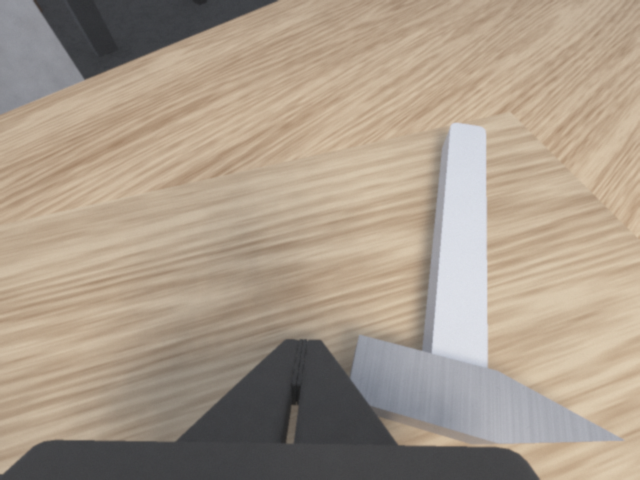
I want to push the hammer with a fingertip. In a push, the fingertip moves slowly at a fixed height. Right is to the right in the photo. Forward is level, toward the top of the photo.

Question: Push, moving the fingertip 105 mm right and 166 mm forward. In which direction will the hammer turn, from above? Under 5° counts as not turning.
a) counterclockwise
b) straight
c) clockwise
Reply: b

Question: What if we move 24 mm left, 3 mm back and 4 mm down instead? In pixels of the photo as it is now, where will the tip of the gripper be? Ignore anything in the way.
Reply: [249, 356]
